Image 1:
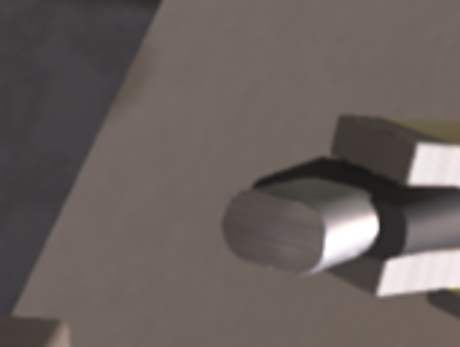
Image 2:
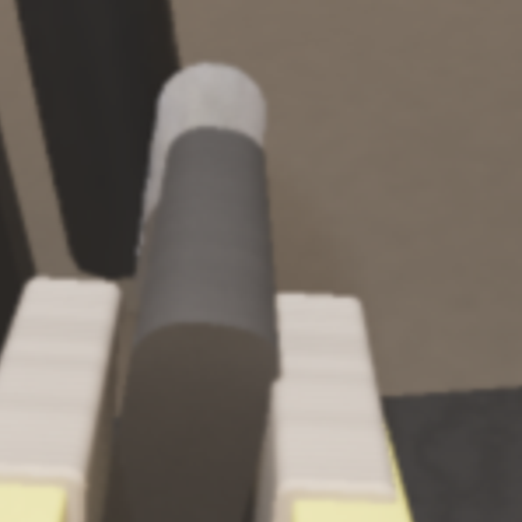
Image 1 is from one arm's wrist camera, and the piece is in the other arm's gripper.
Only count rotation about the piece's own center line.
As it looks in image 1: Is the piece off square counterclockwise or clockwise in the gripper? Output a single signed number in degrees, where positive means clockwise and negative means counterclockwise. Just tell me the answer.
-6
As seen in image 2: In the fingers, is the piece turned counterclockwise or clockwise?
clockwise
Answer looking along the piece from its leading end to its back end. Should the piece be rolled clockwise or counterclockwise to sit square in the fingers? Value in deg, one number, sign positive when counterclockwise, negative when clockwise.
-6
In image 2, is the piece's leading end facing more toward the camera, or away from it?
away
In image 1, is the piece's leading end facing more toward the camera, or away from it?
toward
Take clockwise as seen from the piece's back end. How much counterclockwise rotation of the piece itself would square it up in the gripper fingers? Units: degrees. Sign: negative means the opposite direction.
+6
